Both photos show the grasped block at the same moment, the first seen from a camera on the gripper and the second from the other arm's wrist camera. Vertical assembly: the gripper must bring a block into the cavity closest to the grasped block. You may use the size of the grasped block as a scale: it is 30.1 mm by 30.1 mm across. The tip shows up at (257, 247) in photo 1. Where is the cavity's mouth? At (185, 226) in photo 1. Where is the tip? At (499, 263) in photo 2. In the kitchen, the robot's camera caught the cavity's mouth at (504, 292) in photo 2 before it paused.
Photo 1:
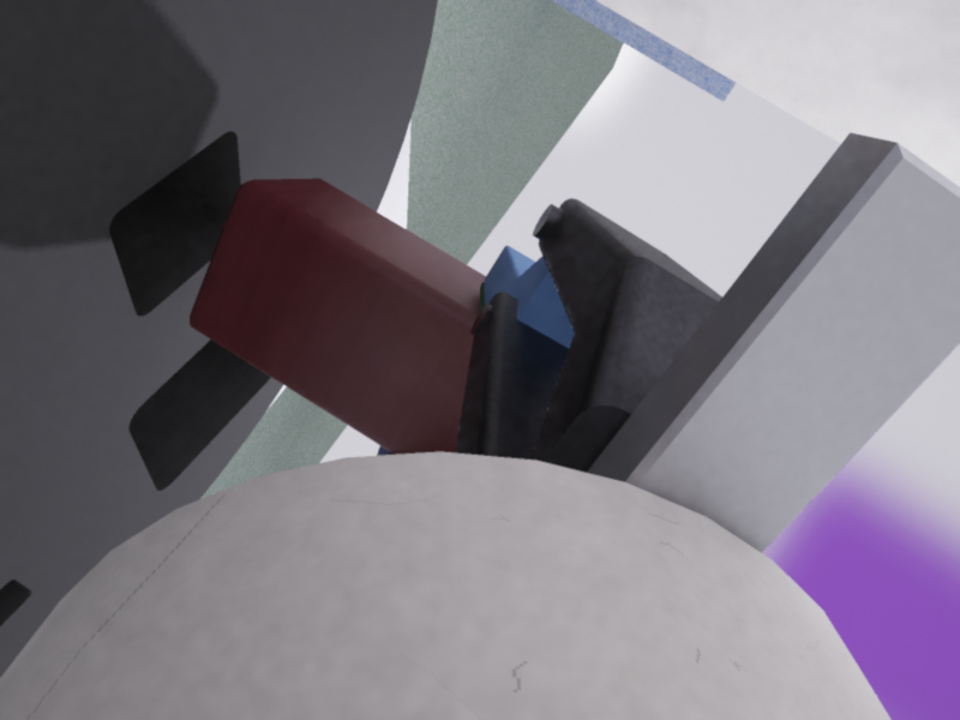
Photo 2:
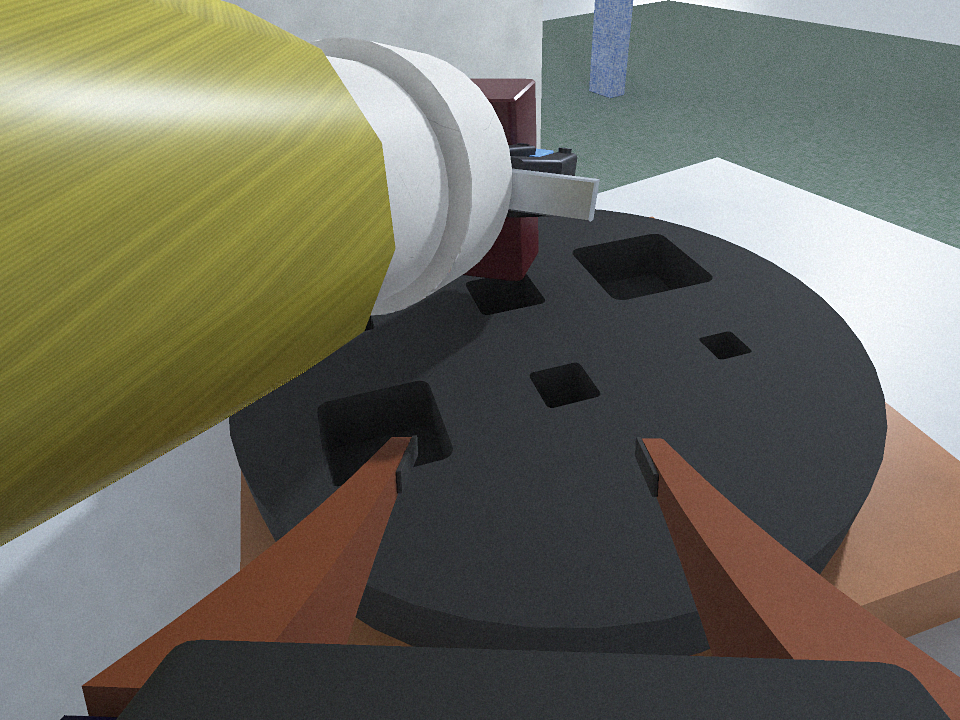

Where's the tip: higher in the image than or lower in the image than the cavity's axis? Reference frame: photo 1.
higher
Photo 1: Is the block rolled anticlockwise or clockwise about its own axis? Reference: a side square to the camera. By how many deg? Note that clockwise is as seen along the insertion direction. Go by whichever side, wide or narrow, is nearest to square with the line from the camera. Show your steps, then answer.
Across its tip, its midline runs from (232, 309) to (284, 180)
Square to the camera, that would run from (218, 310) to (296, 185)
So it's rolled about 22° anticlockwise
So: 22° anticlockwise
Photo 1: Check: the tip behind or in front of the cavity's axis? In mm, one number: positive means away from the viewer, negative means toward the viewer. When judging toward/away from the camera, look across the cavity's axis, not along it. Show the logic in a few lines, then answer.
Photo 1: tip at (257, 247), cavity at (185, 226)
Photo 2: tip at (499, 263), cavity at (504, 292)
Let g be the gap along the axis, d the offset away from photo 1's camera, and s the offset downward in photo 1
s ≈ -4.2 mm
In photo 1 it looks 12.4 mm out along the axis: 0.87 g + 0.49 d + 0.01 s = 12.4
In photo 2 it looks -1.8 mm across the axis (right is positive): 0.68 d + 0.73 s = -1.8
Solving: g = 13.3 mm, d = 1.9 mm
So: 1.9
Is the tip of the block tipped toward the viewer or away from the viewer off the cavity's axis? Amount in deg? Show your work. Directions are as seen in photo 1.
If it were straight, the block would be seen about 66° from end-on
It's seen about 65° from end-on
Its back end leans 66 - 65 = 1° toward the viewer, so its tip points away from the viewer
So: 1° away
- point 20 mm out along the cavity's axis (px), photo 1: (270, 282)
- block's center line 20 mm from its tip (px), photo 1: (343, 299)
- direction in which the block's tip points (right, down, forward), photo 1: [-0.85, -0.51, 0.10]
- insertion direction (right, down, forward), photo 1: [-0.84, -0.54, 0.09]
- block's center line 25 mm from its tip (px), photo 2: (496, 212)
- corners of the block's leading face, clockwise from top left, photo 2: (481, 246), (538, 251), (520, 281), (459, 274)
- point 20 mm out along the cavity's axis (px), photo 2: (503, 254)
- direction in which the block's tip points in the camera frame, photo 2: [0.08, 0.79, 0.61]
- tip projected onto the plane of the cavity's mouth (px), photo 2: (500, 287)
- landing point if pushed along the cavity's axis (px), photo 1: (202, 211)
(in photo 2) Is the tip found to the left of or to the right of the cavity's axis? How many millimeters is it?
1.8 mm left
